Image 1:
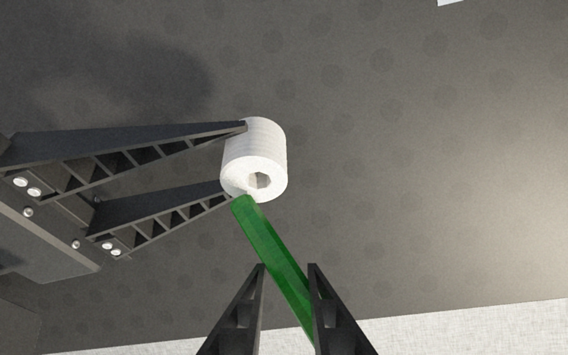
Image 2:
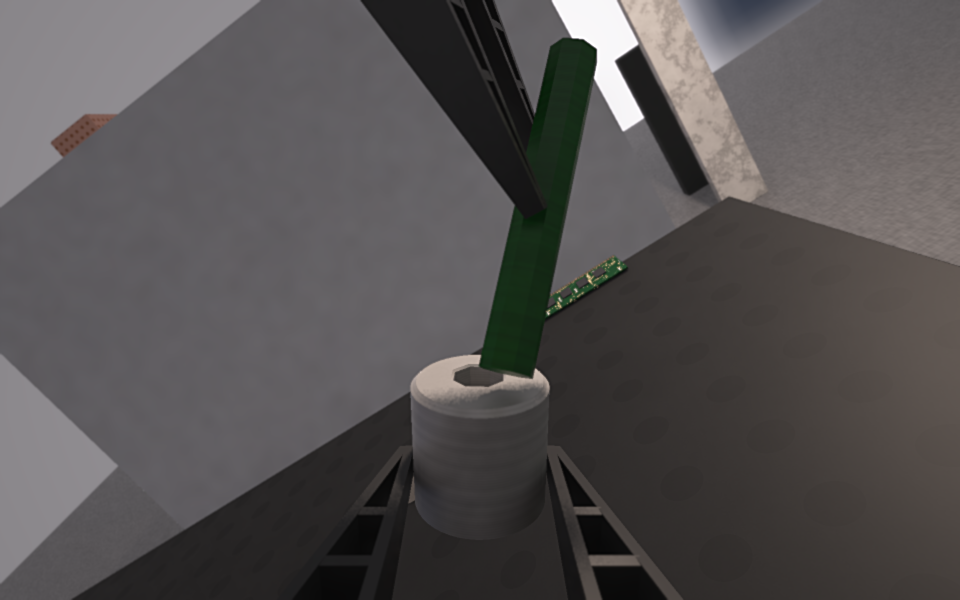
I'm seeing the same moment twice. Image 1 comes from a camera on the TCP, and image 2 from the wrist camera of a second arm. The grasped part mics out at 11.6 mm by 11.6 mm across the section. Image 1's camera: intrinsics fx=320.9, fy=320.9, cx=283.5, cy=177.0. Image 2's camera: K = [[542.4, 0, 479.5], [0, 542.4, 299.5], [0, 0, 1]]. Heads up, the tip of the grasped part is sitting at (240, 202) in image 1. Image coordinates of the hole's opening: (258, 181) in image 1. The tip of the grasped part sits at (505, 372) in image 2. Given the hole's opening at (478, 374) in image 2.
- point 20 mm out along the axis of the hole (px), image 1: (256, 214)
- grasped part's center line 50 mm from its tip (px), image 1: (295, 288)
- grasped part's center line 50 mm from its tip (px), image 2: (550, 165)
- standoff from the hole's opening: 5.6 mm
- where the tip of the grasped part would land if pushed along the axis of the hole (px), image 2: (505, 395)
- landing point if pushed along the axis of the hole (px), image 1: (241, 194)

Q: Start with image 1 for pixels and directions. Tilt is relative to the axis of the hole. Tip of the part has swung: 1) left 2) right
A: 1

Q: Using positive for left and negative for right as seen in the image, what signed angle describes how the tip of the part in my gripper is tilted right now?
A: 30°

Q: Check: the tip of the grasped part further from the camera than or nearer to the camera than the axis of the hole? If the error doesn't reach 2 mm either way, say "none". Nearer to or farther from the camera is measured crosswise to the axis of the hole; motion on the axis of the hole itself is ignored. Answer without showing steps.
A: further

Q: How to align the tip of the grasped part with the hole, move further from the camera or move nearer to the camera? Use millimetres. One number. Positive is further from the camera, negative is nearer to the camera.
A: -10.2

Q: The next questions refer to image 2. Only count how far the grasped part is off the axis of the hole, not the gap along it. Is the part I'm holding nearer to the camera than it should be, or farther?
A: It's nearer than it should be.
